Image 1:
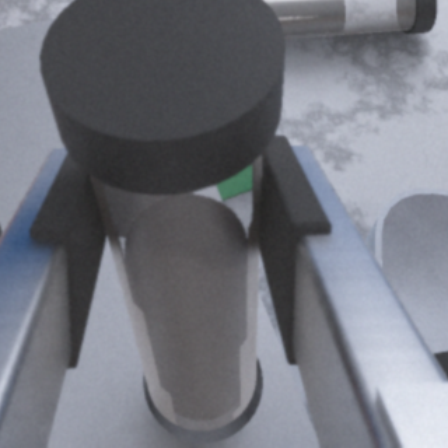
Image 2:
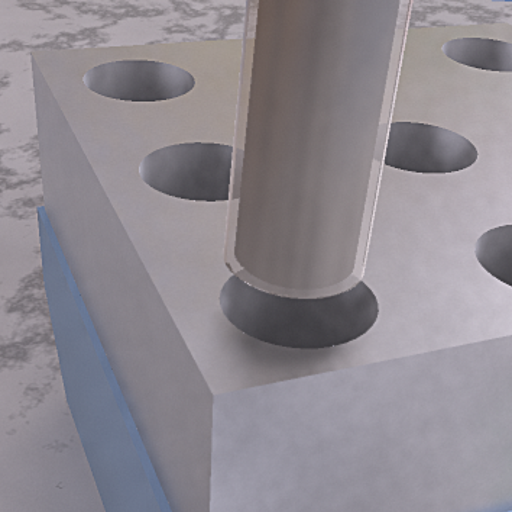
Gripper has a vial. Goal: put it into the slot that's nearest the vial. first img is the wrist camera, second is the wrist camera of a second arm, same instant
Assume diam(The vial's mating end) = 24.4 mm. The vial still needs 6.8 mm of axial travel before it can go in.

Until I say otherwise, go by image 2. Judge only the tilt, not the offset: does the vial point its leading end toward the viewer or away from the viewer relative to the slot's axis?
toward
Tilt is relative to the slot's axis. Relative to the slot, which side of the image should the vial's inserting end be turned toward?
Right
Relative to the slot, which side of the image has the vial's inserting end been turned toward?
Left
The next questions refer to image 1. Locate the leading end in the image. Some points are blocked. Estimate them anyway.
(201, 376)
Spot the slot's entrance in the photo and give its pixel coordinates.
(203, 379)
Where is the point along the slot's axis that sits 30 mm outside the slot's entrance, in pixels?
(205, 330)
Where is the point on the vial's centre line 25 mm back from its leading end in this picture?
(196, 327)
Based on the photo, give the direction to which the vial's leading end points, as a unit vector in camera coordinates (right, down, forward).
[0.05, 0.66, 0.75]
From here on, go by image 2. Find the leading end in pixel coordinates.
(293, 266)
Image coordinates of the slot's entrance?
(299, 301)
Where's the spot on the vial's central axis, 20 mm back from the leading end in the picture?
(308, 157)
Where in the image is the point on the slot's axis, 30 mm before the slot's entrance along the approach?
(313, 142)
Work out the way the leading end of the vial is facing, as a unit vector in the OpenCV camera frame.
[-0.13, 0.84, 0.53]
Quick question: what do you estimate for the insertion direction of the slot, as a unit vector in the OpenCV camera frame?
[-0.08, 0.80, 0.59]
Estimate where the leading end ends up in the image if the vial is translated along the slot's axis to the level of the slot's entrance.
(290, 299)
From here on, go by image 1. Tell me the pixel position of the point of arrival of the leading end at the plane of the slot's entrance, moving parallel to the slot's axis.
(201, 385)
